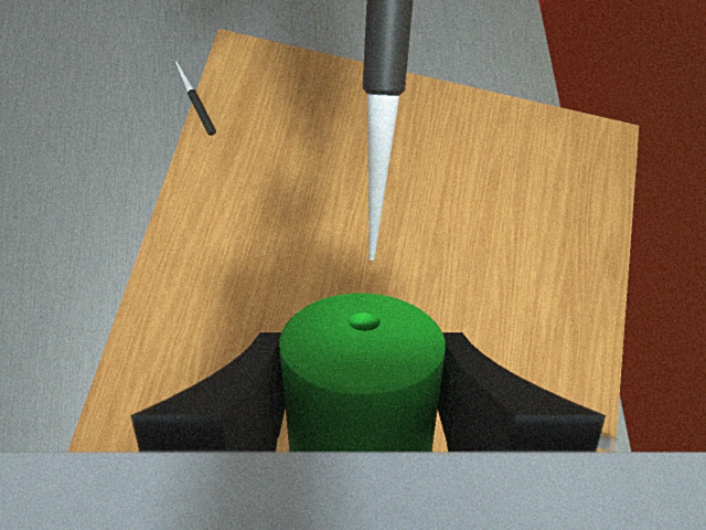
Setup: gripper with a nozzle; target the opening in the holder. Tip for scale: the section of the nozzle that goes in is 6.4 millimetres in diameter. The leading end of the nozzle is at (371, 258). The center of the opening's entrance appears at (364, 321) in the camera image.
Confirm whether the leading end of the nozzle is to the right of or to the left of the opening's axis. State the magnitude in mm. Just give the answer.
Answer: 1.5 mm right

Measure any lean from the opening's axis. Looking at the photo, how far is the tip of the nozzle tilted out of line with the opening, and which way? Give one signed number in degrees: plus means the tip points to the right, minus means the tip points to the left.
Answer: -2°

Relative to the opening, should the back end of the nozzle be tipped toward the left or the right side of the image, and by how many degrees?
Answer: Toward the left side, 2 degrees

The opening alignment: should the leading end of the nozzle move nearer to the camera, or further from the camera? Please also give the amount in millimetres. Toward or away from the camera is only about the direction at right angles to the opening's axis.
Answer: 5.7 mm nearer
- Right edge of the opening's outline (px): (380, 322)
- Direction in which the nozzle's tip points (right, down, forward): [-0.04, 0.91, 0.42]
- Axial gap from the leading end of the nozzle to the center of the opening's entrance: 13.9 mm
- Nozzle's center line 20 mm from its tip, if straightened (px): (374, 174)
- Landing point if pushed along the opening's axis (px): (370, 308)
